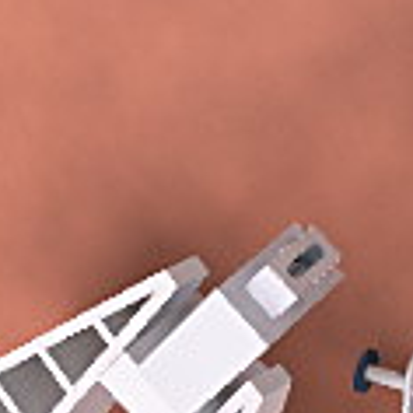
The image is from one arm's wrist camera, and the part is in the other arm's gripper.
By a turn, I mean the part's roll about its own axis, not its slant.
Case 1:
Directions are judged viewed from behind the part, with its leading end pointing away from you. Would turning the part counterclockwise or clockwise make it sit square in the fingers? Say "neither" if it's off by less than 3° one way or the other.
counterclockwise
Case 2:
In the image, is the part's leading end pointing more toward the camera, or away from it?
toward
